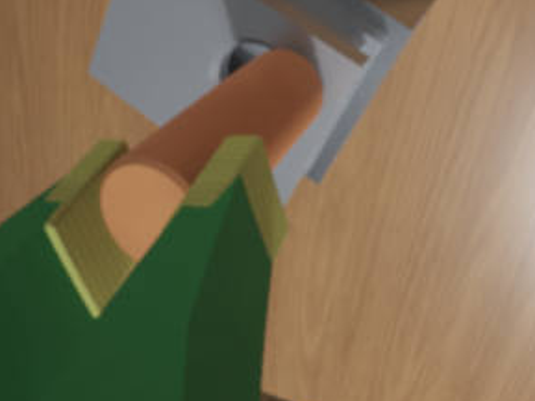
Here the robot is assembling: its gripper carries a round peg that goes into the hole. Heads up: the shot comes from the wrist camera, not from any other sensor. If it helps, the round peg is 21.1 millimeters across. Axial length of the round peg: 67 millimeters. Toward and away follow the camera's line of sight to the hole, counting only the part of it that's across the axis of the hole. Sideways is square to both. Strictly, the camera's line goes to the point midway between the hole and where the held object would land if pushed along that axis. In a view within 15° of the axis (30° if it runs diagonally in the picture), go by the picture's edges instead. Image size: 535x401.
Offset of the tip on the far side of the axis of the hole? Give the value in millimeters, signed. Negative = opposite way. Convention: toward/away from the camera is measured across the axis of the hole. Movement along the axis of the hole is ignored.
-7.4
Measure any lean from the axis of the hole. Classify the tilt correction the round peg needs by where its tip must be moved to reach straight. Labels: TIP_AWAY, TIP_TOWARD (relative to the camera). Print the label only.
TIP_TOWARD
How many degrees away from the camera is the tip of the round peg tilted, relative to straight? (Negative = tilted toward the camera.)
6°
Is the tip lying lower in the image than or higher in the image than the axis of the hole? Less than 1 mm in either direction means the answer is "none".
lower
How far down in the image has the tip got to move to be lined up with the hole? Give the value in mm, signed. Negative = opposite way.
-6.2
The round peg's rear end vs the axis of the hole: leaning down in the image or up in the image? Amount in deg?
up, 1°
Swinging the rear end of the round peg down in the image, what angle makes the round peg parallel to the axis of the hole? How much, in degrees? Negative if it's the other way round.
+1
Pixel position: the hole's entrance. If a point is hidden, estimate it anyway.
[252, 86]
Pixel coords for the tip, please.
[284, 89]
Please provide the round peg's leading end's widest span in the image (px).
77 px
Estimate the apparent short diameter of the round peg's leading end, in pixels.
67 px
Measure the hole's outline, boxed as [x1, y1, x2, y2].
[215, 45, 290, 125]
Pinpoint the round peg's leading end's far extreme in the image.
[260, 112]
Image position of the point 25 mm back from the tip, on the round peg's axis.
[245, 126]
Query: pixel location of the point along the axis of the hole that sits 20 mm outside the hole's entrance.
[215, 120]
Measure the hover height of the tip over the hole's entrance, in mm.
1.1 mm
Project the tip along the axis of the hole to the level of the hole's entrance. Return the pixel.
[286, 88]
